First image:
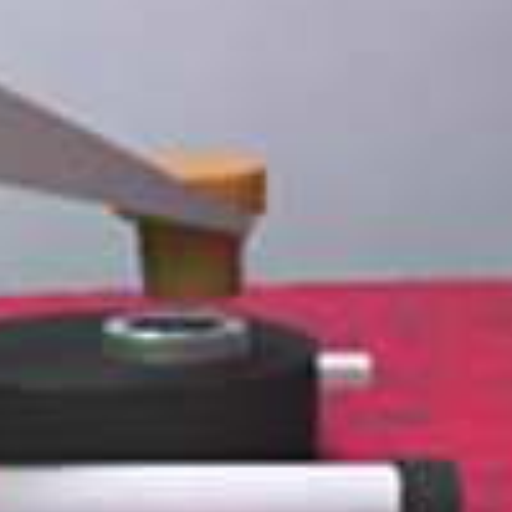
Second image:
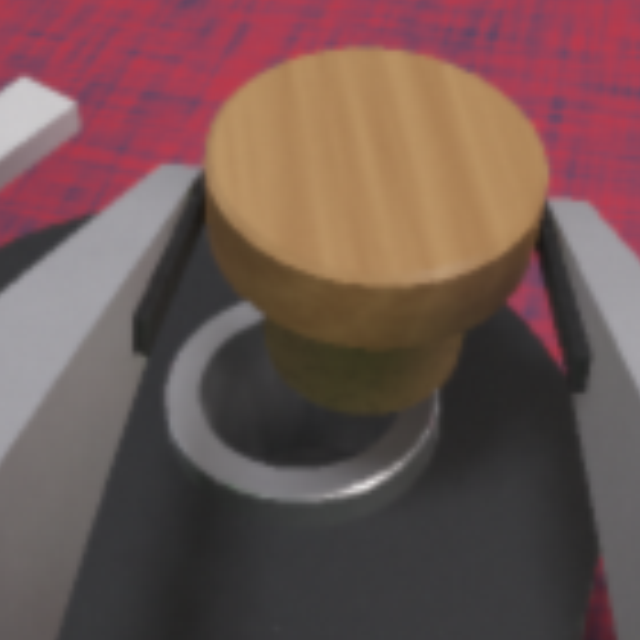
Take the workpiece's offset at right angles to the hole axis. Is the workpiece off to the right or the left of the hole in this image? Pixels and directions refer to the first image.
The right
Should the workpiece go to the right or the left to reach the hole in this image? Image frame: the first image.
The left
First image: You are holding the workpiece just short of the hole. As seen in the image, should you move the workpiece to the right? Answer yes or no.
No
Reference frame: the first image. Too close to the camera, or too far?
Too close.
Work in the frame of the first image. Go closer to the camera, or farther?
Farther.
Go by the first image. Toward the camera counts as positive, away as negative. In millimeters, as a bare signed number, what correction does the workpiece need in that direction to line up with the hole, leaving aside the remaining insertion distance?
-8
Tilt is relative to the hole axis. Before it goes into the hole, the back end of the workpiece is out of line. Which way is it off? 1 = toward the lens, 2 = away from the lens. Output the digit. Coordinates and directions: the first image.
1
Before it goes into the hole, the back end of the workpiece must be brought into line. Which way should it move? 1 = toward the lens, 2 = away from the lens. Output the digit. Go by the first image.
2
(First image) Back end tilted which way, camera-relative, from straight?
Toward the camera.
